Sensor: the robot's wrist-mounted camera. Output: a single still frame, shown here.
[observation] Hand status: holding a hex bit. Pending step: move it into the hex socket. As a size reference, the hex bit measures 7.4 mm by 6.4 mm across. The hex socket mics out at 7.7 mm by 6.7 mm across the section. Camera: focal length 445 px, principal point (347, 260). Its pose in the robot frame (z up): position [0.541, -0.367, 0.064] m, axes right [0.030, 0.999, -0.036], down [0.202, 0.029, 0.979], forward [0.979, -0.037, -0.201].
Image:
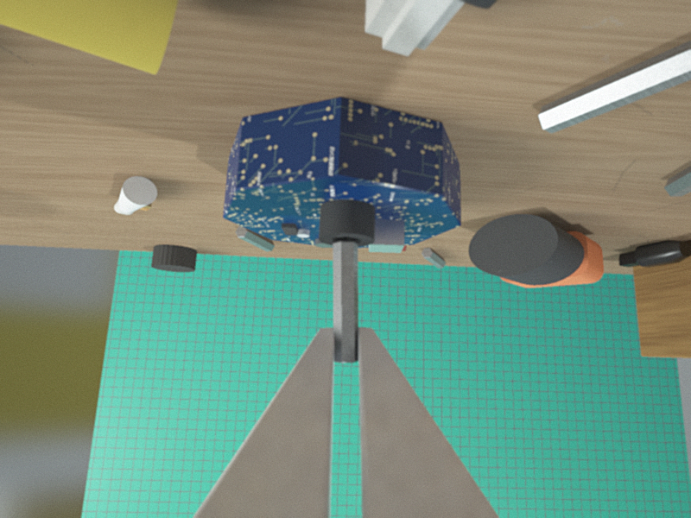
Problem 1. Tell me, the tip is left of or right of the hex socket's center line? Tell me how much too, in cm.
left, 0.03 cm
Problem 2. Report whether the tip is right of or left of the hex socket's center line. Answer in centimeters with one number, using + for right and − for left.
-0.03
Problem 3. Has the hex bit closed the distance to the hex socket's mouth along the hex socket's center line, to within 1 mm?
yes
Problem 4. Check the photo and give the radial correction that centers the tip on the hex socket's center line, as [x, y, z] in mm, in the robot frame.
[-0.9, 0.4, 0.0]
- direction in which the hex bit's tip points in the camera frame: [-0.01, -0.99, 0.14]
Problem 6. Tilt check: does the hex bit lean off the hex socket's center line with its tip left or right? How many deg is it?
left, 3 degrees
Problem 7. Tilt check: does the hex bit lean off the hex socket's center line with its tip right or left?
left
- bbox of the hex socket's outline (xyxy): [335, 237, 358, 243]
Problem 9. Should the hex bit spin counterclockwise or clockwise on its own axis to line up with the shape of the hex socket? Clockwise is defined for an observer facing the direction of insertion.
clockwise
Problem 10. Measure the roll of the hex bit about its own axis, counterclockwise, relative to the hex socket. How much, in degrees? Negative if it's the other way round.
20
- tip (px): (345, 242)
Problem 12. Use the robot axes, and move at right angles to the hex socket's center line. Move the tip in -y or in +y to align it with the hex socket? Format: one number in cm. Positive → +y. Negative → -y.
0.04
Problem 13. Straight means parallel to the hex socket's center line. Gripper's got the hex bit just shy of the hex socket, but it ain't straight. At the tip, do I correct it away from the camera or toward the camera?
Away
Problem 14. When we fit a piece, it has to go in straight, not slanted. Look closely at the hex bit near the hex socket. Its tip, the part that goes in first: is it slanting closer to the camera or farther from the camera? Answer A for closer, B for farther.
A
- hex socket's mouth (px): (346, 240)
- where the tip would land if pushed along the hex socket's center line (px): (345, 241)
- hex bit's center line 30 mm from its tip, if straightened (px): (341, 345)
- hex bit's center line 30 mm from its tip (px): (346, 345)
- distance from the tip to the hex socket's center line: 0.09 cm
